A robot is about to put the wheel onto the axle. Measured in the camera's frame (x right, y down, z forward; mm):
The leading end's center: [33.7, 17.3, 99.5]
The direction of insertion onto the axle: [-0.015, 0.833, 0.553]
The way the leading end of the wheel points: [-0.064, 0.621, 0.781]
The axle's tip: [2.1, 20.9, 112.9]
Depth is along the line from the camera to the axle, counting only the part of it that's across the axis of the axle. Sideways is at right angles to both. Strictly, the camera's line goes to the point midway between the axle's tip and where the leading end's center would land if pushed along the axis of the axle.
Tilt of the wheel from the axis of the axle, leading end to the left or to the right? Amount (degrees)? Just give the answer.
7.0 degrees left
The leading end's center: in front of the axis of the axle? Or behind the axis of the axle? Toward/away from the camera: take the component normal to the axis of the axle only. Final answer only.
In front
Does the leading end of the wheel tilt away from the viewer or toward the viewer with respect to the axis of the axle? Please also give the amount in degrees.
16.8 degrees away
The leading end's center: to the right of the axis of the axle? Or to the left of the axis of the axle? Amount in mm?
33 mm right
